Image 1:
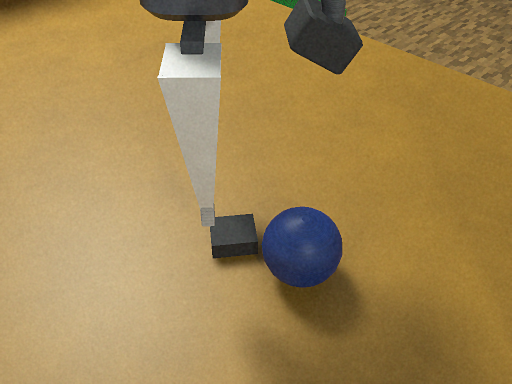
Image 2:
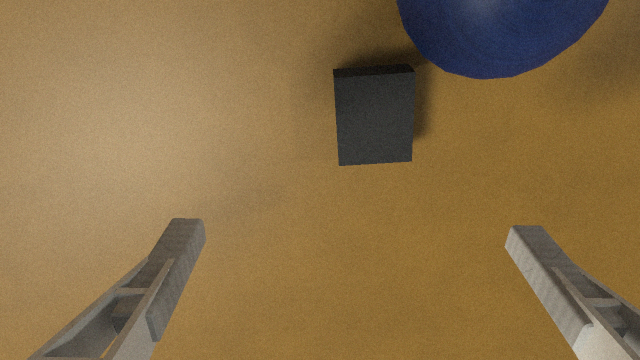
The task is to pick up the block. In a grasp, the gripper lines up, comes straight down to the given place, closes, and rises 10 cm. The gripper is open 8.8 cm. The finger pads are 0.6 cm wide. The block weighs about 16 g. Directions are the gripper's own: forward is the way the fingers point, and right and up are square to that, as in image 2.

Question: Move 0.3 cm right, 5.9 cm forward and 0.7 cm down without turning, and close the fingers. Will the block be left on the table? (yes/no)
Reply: yes

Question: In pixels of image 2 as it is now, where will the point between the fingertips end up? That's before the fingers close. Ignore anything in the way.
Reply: [351, 164]

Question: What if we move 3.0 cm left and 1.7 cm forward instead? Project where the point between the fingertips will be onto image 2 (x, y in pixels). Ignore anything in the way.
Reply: [262, 199]

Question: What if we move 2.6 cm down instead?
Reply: [350, 297]
